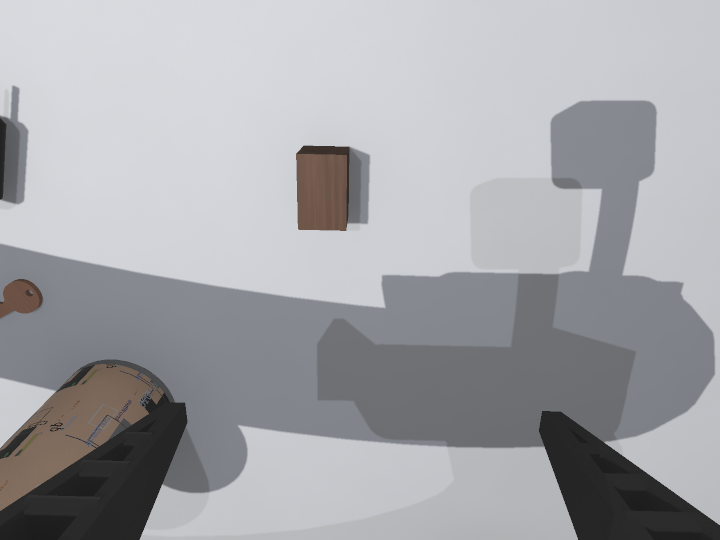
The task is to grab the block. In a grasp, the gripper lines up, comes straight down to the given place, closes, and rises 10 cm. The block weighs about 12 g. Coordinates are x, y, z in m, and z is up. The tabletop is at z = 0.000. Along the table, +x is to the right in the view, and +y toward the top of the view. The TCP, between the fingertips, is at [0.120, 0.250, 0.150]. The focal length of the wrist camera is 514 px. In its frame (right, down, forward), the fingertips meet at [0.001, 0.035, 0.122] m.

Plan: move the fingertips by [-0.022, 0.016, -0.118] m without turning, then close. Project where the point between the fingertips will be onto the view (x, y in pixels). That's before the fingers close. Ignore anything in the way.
[317, 220]

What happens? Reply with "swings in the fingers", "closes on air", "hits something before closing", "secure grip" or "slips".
closes on air

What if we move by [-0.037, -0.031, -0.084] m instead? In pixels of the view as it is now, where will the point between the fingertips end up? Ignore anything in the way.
[275, 351]

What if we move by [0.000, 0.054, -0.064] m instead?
[365, 148]

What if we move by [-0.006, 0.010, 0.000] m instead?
[334, 379]

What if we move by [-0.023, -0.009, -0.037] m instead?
[289, 366]

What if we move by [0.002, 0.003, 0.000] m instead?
[369, 403]

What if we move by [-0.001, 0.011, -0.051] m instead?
[360, 290]
